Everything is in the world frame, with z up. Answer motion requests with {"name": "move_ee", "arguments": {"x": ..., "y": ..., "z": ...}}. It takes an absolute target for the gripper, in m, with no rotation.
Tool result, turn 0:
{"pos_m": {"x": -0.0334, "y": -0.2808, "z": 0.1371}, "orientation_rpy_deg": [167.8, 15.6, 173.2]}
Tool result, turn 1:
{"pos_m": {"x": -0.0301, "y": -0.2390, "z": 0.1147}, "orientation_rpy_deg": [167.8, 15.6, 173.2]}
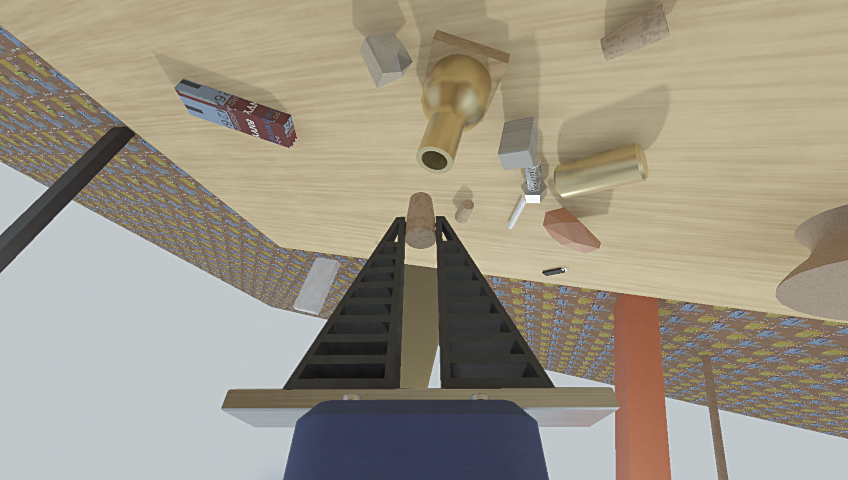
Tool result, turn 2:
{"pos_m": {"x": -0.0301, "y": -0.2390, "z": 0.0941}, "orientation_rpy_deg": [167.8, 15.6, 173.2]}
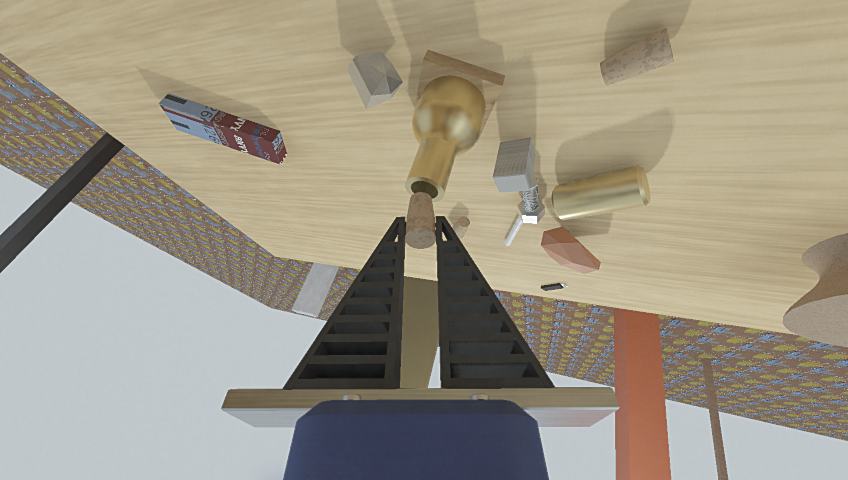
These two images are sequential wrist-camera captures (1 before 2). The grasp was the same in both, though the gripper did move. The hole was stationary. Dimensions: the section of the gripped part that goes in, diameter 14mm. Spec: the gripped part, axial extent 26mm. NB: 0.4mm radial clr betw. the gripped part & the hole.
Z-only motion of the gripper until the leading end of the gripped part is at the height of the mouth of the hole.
{"name": "move_ee", "arguments": {"x": -0.0301, "y": -0.2390, "z": 0.0900}}
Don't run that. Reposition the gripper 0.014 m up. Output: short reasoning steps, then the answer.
Now at {"x": -0.0301, "y": -0.2390, "z": 0.0941}
Move by {"x": 0.0000, "y": 0.0000, "z": 0.0140}
x: -0.0301 + 0.0000 = -0.0301
y: -0.2390 + 0.0000 = -0.2390
z: 0.0941 + 0.0140 = 0.1081
Answer: {"name": "move_ee", "arguments": {"x": -0.0301, "y": -0.2390, "z": 0.1081}}
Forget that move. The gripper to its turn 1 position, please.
{"name": "move_ee", "arguments": {"x": -0.0301, "y": -0.2390, "z": 0.1147}}
